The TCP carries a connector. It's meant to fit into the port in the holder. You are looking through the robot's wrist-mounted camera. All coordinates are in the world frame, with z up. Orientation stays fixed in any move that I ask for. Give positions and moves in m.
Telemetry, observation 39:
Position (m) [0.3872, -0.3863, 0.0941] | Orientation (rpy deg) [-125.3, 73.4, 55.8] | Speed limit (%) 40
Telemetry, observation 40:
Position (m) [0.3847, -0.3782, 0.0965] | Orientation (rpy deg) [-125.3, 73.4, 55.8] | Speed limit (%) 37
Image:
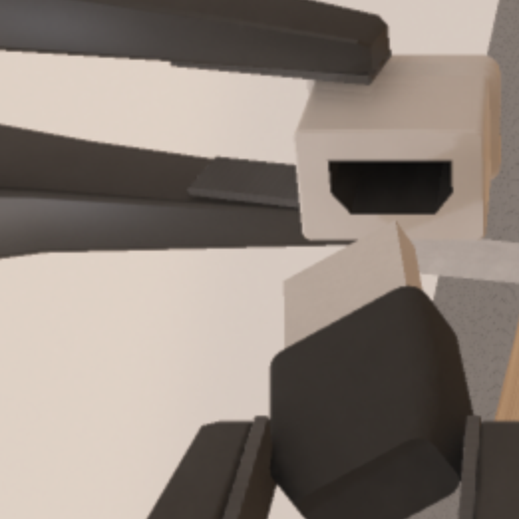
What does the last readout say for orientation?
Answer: [-125.3, 73.4, 55.8]
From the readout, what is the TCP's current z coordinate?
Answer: 0.0965
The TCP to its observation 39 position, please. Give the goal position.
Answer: [0.3872, -0.3863, 0.0941]
